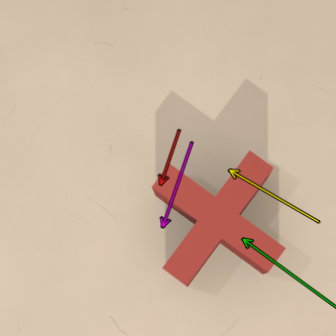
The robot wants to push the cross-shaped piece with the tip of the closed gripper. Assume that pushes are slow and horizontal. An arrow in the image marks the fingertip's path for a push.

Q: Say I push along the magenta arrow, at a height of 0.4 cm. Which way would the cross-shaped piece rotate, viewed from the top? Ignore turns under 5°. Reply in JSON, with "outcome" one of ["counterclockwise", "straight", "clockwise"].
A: {"outcome": "counterclockwise"}
